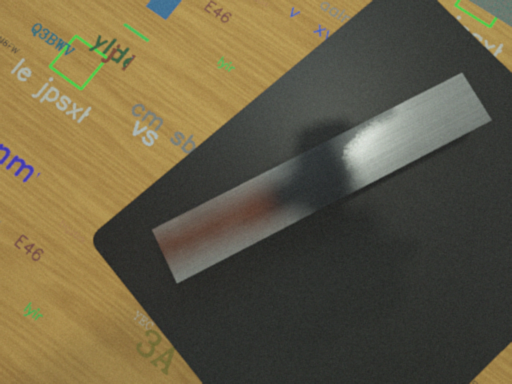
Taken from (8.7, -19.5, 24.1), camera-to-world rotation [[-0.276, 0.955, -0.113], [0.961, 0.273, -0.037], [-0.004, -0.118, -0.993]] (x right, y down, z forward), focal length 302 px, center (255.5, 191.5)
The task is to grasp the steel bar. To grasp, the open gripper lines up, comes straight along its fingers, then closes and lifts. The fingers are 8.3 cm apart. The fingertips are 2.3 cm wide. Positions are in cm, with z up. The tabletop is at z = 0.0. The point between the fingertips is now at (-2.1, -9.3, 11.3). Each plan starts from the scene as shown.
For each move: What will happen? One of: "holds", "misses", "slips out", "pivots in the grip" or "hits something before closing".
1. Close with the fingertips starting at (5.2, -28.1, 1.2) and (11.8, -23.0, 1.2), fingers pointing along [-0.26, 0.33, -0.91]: hits something before closing
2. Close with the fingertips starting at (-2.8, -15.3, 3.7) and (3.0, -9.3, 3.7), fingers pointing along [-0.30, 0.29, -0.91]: misses
